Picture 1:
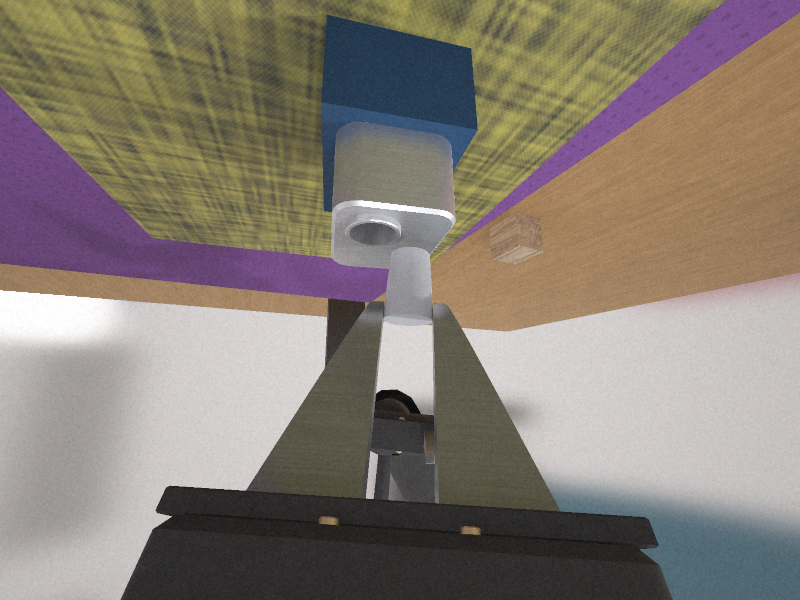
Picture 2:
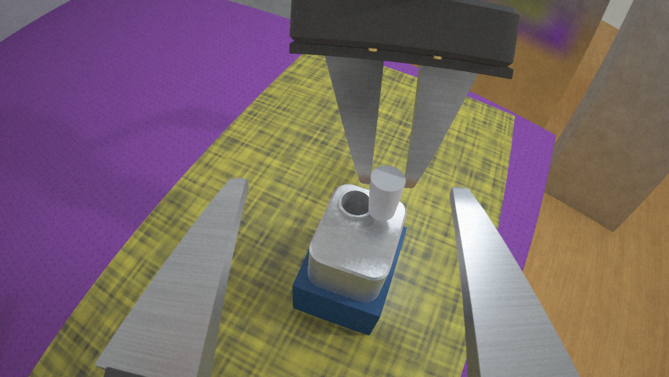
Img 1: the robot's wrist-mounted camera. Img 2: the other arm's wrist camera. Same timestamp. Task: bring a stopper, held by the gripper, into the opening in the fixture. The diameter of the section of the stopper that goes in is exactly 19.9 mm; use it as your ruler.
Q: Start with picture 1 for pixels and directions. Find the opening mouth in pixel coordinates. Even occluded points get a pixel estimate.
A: [373, 234]

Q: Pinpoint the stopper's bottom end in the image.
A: [410, 255]

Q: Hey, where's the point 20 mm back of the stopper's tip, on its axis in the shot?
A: [408, 297]

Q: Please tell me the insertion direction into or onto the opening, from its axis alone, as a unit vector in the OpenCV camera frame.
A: [-0.01, -0.97, 0.24]

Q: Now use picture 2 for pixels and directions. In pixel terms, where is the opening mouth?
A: [356, 202]

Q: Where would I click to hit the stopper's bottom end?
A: [381, 210]

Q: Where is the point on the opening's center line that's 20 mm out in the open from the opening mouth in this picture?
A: [360, 183]

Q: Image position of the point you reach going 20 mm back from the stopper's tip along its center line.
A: [385, 189]

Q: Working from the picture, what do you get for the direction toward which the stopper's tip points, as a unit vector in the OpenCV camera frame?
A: [-0.04, 0.66, 0.75]

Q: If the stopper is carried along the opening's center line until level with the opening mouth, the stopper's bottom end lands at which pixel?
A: [379, 215]

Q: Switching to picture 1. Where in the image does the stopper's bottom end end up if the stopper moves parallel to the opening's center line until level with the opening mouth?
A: [410, 242]

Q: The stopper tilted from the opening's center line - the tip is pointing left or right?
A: Right

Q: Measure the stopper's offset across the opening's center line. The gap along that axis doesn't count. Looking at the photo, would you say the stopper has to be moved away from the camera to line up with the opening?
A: No

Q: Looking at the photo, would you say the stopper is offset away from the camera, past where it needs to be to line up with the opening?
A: Yes

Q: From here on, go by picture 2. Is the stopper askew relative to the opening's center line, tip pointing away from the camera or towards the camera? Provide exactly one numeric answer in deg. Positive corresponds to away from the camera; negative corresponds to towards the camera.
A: -2

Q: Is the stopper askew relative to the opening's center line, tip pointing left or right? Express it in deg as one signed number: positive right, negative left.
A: 3

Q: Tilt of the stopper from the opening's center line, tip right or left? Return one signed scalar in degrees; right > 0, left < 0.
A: 3
